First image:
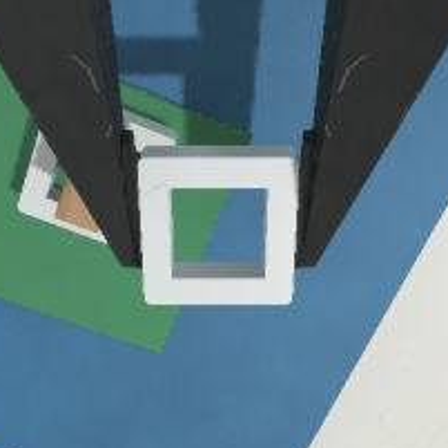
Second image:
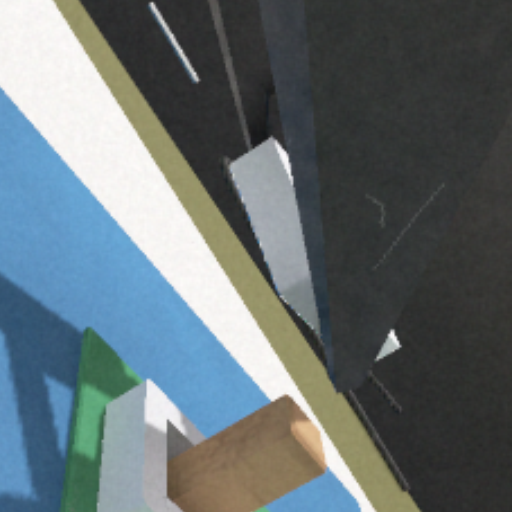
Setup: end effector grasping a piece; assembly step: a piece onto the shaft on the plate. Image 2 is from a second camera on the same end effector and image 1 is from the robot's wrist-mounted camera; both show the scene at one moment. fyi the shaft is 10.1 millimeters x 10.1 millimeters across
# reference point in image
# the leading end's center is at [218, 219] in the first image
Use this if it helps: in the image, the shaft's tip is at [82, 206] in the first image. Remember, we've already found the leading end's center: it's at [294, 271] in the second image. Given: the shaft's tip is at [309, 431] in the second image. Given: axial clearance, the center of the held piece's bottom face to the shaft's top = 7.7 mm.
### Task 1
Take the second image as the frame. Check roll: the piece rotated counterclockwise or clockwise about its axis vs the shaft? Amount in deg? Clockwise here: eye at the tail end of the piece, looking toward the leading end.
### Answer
counterclockwise, 22°
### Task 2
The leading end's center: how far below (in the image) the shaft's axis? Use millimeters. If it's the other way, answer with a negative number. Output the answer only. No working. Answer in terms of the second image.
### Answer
-24
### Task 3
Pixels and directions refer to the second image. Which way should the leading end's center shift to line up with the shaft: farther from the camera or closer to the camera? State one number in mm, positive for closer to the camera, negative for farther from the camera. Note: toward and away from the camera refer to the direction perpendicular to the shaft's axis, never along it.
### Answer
17
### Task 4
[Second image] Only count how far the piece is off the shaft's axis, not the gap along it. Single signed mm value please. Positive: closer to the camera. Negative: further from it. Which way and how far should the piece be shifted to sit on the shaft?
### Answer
17
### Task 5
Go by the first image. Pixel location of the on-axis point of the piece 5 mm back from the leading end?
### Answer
[218, 227]
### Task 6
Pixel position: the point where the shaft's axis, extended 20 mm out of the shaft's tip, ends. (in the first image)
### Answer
[66, 241]
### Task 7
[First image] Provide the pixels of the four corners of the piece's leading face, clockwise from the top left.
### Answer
[141, 145], [295, 145], [288, 286], [148, 286]
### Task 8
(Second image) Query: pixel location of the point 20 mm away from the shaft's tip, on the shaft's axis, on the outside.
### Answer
[418, 369]
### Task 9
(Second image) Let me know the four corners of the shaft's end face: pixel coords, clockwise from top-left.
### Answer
[291, 396], [319, 430], [326, 465], [297, 431]
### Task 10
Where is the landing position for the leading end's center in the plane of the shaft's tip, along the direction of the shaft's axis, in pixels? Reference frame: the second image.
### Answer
[257, 294]
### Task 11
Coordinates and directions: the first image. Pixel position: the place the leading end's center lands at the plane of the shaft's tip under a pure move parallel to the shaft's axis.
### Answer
[218, 206]
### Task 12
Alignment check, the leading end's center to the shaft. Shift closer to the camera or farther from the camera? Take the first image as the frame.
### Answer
farther
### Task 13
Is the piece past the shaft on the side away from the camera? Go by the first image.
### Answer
No
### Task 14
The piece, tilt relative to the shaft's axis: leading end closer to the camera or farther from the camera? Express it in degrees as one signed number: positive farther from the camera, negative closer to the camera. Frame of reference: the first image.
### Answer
0
